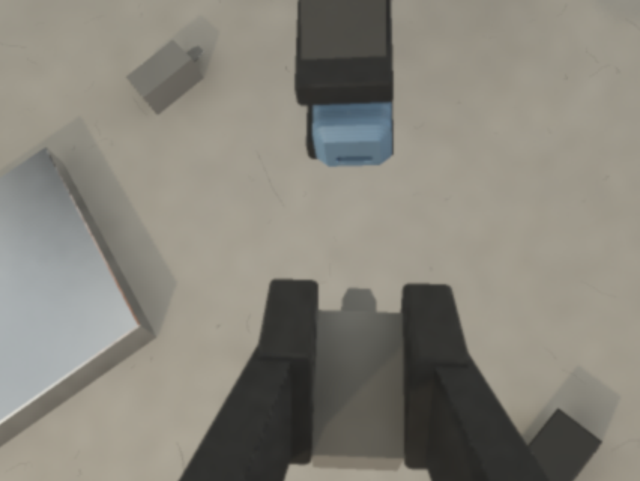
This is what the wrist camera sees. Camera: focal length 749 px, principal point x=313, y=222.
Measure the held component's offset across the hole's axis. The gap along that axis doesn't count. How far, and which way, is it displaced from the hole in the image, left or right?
0.9 mm right
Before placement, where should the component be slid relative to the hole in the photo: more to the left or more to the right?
It should be slid more to the left.
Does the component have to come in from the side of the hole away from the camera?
Yes
